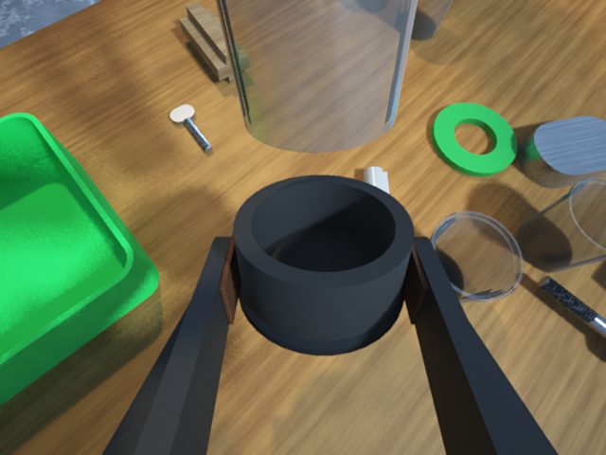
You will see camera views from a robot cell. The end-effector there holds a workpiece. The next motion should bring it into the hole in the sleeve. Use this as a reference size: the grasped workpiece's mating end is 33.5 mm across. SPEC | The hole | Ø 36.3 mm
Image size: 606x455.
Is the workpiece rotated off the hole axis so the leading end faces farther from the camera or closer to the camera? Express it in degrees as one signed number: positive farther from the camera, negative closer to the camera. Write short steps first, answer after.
If it were straight, the workpiece would be seen about 70° from end-on
It's seen about 65° from end-on
Its back end leans 70 - 65 = 5° closer to the camera, so its leading end points farther from the camera
So: +5
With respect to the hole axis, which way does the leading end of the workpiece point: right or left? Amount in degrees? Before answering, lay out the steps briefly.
Leading end at (319, 113)
20 mm back along its center line: (316, 10)
If it were straight, that would be at (321, 8)
The difference has a component of 5.1 px left
At about 5.38 px/mm, that's 5.1 / 5.38 = 0.9 mm
Its back end leans asin(0.9 / 20) = 3° that way, so its leading end points right
So: 3 degrees right
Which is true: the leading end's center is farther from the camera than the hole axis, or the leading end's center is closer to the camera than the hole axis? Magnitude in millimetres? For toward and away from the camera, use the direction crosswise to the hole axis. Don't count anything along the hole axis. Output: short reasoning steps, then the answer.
Leading end at (319, 113), hole at (323, 219)
Gap along the axis ≈ 24.8 mm
Pushed straight in, it lands at (316, 204)
Its miss has a component of 15.3 px farther from the camera
Scale that way ≈ 2.27 px/mm
Offset = 15.3 / 2.27 = 6.7 mm
So: 6.7 mm farther
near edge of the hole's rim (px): (322, 272)
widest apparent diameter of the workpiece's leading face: 151 px
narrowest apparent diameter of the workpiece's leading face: 68 px
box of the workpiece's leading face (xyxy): [244, 84, 395, 152]
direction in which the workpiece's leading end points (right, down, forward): [0.05, 0.73, 0.68]
